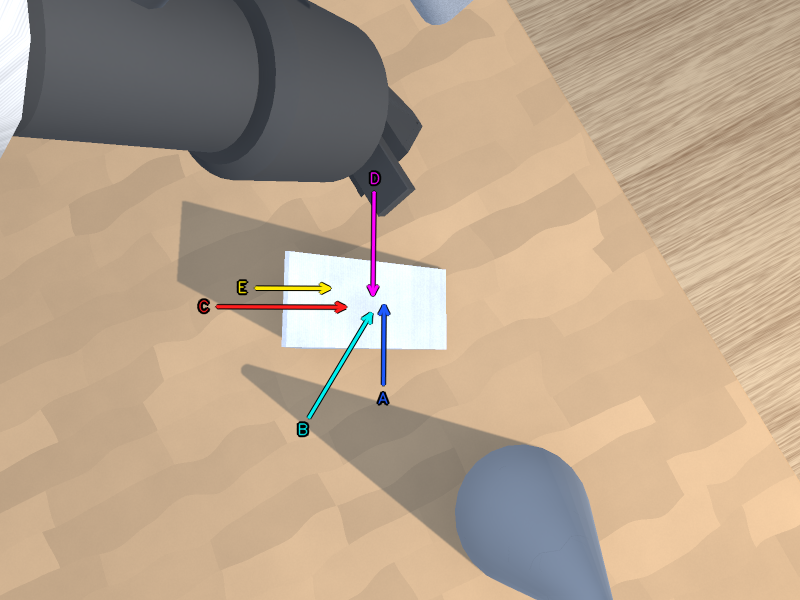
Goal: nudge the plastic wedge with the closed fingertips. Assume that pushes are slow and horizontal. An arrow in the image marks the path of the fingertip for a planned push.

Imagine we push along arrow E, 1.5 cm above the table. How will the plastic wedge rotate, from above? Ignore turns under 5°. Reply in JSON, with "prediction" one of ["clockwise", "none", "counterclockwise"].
{"prediction": "clockwise"}
